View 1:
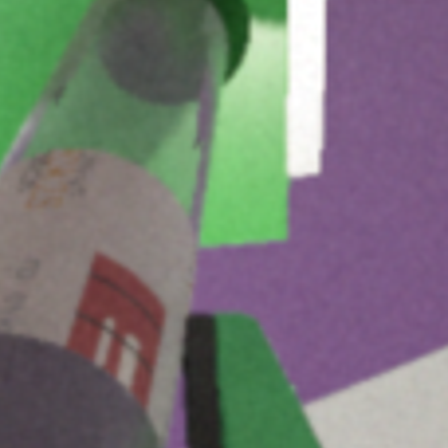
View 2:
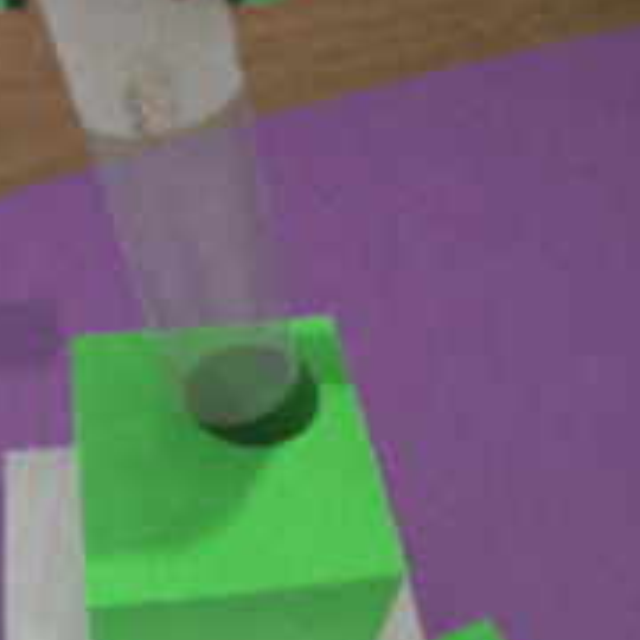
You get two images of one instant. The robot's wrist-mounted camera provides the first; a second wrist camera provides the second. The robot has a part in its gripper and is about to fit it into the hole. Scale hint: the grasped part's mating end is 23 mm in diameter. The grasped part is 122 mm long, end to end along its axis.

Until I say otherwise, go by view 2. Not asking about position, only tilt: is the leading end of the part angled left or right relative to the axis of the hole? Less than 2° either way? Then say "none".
right

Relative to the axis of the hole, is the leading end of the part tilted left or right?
right

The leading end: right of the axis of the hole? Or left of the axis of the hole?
left

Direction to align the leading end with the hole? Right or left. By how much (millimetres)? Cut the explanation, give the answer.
right, 3.8 mm

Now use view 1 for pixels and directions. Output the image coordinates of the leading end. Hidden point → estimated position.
[152, 44]

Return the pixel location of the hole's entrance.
[174, 33]

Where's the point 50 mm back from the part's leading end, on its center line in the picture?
[100, 200]

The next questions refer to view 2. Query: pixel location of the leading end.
[233, 377]

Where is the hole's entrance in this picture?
[253, 393]

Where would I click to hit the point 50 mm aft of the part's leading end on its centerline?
[175, 149]

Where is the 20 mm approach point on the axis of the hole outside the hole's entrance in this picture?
[260, 315]

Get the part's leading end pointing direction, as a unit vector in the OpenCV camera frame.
[0.23, 0.67, 0.71]

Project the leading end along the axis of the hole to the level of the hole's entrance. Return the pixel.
[232, 394]

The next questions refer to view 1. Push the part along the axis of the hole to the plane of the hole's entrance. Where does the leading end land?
[149, 34]

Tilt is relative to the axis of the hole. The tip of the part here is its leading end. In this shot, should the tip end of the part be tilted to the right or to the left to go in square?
It should be tilted to the left.

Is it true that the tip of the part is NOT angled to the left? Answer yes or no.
yes

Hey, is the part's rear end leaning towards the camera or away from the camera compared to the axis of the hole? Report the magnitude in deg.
towards, 4°

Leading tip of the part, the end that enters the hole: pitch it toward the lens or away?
Toward the lens
